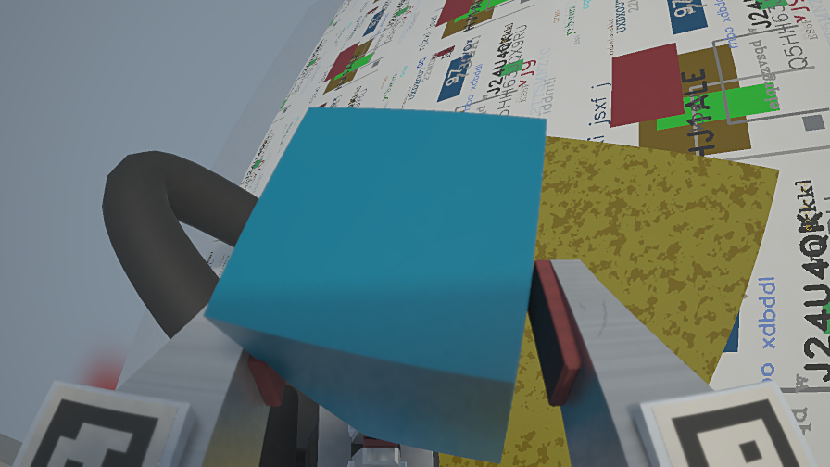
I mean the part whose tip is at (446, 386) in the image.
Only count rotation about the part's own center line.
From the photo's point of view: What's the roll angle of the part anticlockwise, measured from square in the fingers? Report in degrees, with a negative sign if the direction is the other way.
-14.0
